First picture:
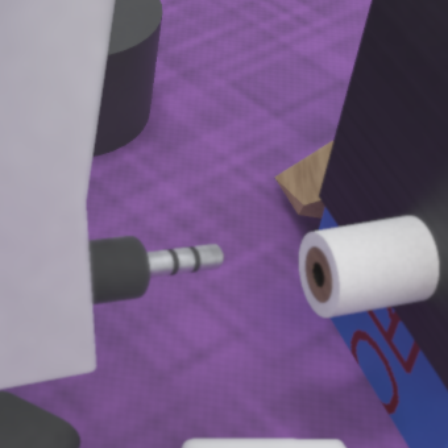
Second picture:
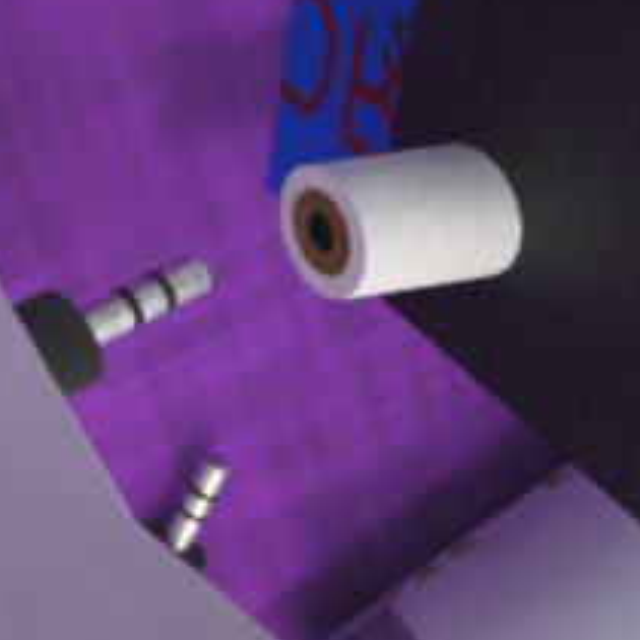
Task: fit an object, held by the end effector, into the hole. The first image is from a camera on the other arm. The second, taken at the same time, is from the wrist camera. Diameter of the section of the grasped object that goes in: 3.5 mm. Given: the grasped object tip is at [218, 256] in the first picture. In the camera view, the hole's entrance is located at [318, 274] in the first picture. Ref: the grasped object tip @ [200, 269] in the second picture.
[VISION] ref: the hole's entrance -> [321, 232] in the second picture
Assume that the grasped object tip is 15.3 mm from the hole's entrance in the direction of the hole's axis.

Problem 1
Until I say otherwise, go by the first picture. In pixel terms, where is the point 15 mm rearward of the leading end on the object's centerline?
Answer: [126, 267]
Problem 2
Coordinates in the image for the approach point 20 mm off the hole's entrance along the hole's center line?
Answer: [186, 297]
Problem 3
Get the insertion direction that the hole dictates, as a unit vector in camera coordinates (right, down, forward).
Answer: [0.97, -0.16, 0.17]
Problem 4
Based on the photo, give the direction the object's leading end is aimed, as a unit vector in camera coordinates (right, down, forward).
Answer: [0.90, -0.11, 0.43]
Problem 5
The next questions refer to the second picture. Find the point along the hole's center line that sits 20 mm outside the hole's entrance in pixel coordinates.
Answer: [118, 263]
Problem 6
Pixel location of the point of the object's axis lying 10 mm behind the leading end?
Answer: [108, 316]
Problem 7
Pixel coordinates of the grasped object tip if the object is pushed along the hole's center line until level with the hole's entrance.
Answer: [361, 244]
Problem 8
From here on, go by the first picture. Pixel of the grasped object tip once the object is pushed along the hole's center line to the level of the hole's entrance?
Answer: [320, 238]
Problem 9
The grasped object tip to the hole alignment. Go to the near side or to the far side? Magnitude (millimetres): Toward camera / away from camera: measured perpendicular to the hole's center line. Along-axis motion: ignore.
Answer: 2.5 mm to the far side
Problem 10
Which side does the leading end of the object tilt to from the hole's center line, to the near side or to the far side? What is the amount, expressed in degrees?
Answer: 16° to the far side
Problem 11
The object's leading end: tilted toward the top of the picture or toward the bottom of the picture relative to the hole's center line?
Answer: down
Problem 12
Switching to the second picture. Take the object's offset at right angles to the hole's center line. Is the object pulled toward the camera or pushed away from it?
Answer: pulled
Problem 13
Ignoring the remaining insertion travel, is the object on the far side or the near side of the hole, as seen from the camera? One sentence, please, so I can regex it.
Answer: It is on the near side.
